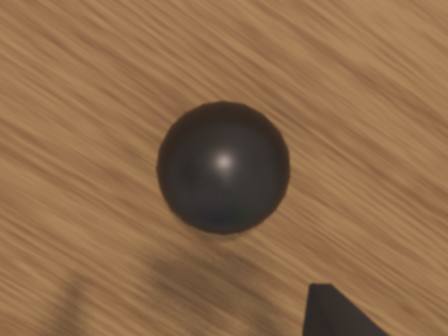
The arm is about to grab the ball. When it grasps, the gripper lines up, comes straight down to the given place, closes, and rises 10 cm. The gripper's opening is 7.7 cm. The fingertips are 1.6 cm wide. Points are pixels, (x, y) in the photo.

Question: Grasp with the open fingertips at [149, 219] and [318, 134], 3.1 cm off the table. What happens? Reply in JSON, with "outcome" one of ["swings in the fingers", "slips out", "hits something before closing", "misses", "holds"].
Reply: {"outcome": "holds"}
